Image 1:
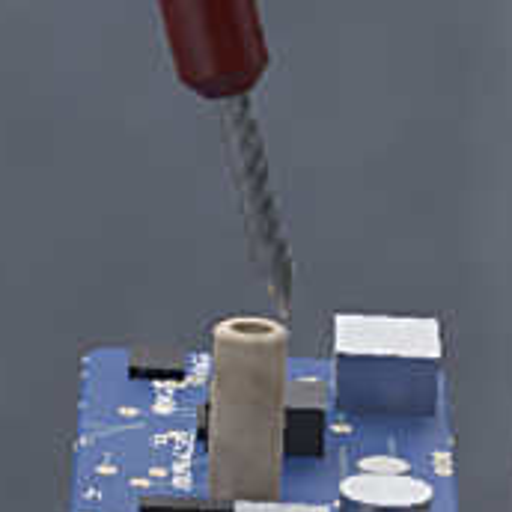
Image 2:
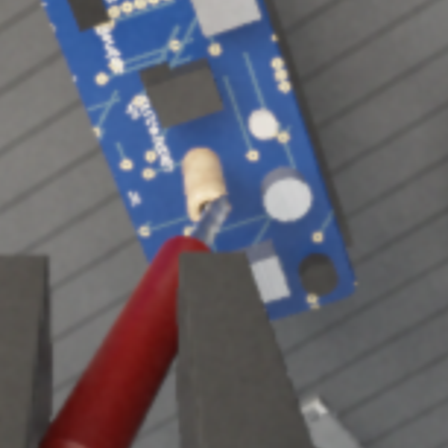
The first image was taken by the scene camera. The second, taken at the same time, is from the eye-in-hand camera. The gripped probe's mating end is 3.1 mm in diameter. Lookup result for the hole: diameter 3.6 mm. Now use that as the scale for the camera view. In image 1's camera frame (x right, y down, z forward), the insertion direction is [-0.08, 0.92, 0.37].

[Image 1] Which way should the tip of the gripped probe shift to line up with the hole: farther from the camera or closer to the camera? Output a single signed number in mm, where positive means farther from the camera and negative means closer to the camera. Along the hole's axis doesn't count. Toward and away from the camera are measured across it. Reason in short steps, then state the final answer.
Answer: Image 1: tip at (288, 320), hole at (251, 328)
Image 2: tip at (224, 195), hole at (209, 210)
Let g be the gap along the axis, d the offset away from image 1's camera, and s the offset to the right in image 1
s ≈ 2.9 mm
In image 1 it looks 0.8 mm out along the axis: 0.95 g + 0.3 d = 0.8
In image 2 it looks -1.8 mm out along the axis: 0.51 g - 0.85 d - 0.12 s = -1.8
Solving: g = 0.3 mm, d = 1.9 mm
So: -1.9
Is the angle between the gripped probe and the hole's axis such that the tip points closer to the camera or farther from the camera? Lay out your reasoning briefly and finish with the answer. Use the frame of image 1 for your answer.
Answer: If it were straight, the gripped probe would be seen about 72° from end-on
It's seen about 83° from end-on
Its tail end leans 83 - 72 = 11° farther from the camera, so its tip points closer to the camera
So: closer
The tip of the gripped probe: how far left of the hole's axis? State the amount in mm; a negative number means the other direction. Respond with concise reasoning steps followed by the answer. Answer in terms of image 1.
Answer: Tip at (288, 320), hole at (251, 328)
Gap along the axis ≈ 0.2 mm
Pushed straight in, it lands at (288, 323)
Its miss has a component of 35.8 px right
Scale that way ≈ 12.34 px/mm
Offset = 35.8 / 12.34 = 2.9 mm
So: -2.9
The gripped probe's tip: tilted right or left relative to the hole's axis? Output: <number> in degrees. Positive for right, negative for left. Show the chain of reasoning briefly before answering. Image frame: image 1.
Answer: Tip at (288, 320)
20 mm back along its center line: (227, 81)
If it were straight, that would be at (301, 82)
The difference has a component of 74.0 px left
At about 12.48 px/mm, that's 74.0 / 12.48 = 5.9 mm
Its tail end leans asin(5.9 / 20) = 17° that way, so its tip points right
So: 17
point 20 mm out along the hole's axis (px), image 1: (264, 89)
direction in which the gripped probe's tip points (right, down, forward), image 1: [0.23, 0.95, 0.22]
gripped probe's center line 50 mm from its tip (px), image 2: (109, 403)
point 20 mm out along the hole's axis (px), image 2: (223, 290)
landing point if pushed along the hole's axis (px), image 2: (224, 194)
